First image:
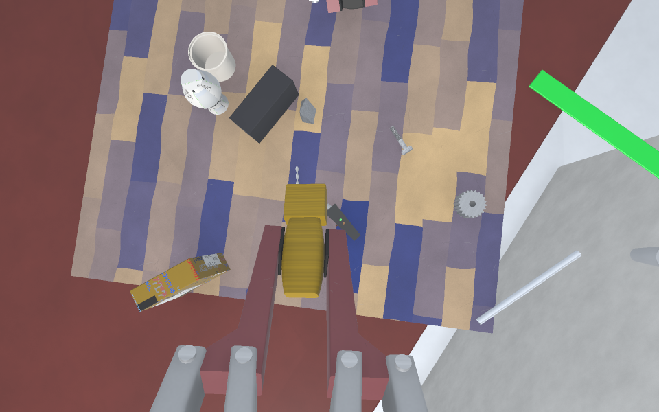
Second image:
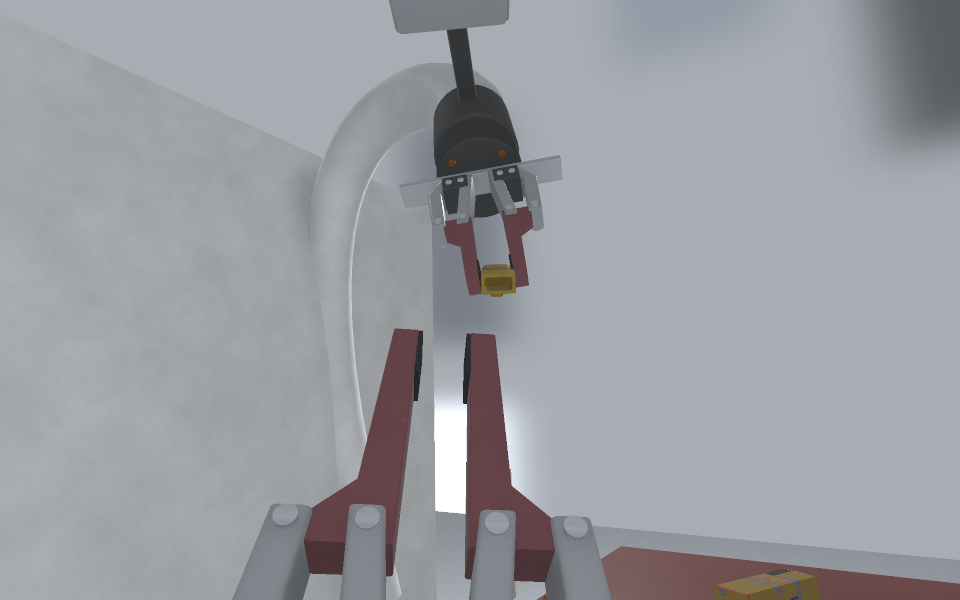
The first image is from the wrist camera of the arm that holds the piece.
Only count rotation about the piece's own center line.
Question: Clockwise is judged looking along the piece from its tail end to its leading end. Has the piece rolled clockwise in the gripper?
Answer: No
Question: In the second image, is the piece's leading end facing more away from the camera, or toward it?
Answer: Toward
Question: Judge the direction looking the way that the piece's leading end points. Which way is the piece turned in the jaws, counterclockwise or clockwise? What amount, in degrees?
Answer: 8° counterclockwise
